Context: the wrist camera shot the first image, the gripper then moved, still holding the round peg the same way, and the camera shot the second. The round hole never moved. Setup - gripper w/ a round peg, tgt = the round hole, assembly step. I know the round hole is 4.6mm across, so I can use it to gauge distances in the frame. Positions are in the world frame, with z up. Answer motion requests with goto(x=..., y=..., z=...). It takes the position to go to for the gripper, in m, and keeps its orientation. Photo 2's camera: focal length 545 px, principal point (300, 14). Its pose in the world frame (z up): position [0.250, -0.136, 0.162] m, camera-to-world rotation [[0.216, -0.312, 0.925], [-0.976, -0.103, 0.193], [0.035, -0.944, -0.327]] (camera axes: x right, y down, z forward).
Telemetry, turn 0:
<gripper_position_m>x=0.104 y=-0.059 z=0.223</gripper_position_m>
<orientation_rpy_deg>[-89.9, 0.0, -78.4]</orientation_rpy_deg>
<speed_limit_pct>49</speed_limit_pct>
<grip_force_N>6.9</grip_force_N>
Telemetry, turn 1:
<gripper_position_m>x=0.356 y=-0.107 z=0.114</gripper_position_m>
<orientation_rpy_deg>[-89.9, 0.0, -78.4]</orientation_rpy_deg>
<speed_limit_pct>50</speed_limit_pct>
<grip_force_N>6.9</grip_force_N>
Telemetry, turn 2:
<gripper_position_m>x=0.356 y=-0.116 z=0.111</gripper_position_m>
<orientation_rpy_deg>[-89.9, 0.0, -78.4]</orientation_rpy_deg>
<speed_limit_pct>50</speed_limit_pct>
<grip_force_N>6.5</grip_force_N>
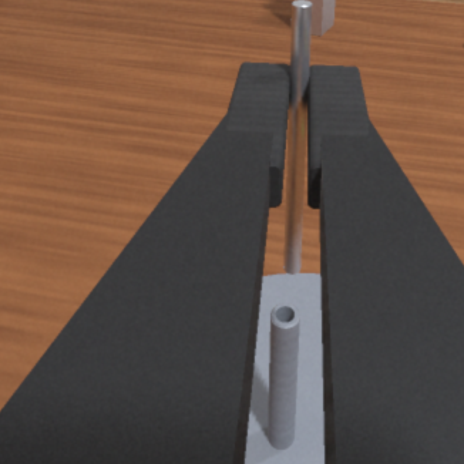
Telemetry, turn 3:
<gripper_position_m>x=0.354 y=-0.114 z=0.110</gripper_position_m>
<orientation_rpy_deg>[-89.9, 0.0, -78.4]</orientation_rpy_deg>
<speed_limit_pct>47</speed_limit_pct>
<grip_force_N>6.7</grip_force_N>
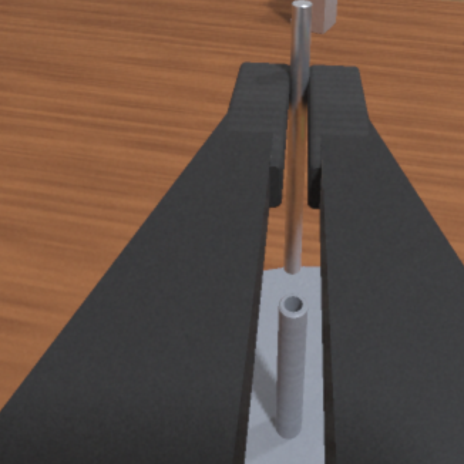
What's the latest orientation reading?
[-89.9, 0.0, -78.4]
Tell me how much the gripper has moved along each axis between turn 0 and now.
x=0.250 y=-0.055 z=-0.113
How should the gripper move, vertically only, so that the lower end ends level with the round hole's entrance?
goto(x=0.354, y=-0.114, z=0.100)
